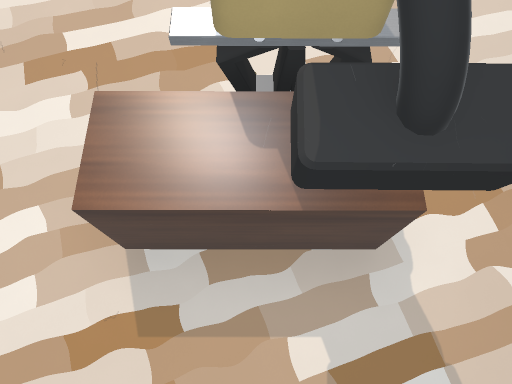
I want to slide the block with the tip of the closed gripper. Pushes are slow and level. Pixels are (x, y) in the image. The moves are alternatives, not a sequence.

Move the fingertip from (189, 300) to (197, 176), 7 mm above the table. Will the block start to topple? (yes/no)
no

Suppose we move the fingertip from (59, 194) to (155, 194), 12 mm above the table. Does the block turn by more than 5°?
No

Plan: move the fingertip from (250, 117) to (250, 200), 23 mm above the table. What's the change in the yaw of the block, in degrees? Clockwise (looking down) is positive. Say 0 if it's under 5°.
0

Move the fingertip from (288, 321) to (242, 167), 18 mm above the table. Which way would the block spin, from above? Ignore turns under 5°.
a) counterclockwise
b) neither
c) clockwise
b
